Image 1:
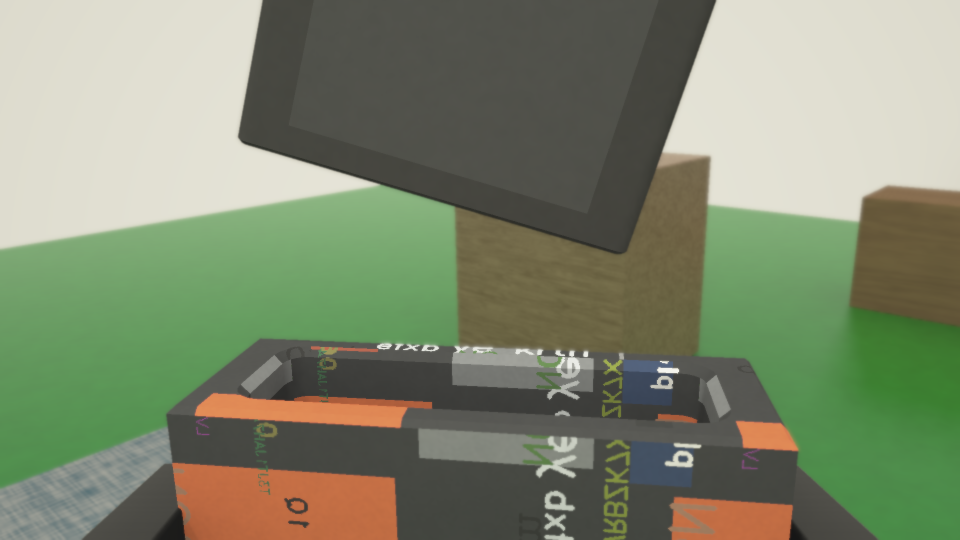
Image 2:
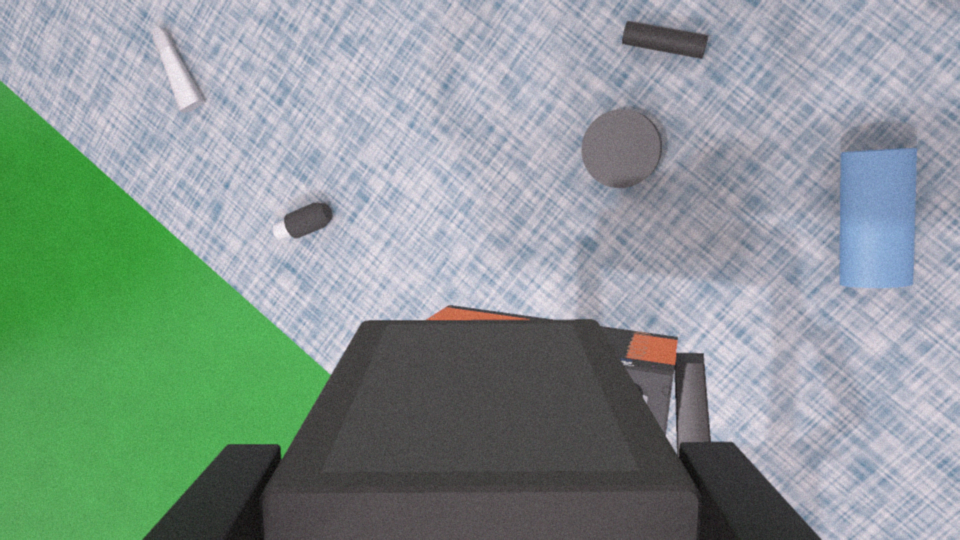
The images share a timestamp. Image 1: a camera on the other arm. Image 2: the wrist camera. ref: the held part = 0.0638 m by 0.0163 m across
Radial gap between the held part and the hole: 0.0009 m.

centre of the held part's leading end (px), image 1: (436, 191)
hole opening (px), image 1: (479, 379)
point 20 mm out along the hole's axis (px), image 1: (478, 245)
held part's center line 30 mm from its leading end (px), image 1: (486, 5)
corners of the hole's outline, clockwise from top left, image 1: (239, 394), (289, 348), (703, 366), (724, 419)
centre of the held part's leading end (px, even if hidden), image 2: (479, 348)
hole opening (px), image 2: (529, 396)
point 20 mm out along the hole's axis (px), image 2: (513, 420)
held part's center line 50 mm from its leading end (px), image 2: (480, 424)
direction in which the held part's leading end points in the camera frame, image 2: [0.00, -0.20, 0.98]
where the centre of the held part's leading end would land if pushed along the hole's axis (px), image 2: (503, 326)
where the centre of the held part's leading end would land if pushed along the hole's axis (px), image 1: (440, 331)
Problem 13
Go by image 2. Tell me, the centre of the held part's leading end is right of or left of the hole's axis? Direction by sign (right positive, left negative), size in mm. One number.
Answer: -8.4
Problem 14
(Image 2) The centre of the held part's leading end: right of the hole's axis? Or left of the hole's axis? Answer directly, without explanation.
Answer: left
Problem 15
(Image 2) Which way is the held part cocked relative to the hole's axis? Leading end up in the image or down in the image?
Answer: up
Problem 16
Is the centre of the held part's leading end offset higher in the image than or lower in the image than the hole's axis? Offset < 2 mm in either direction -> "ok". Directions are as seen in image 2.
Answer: higher
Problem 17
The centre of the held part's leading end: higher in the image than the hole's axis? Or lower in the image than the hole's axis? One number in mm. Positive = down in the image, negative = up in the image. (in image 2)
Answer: -20.9
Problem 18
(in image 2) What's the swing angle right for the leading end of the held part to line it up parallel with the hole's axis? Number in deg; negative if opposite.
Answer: 17
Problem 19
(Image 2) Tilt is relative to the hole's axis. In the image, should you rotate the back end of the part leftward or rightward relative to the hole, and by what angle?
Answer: Leftward, 17°
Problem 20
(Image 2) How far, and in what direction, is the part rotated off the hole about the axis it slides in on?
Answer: 4 degrees counterclockwise
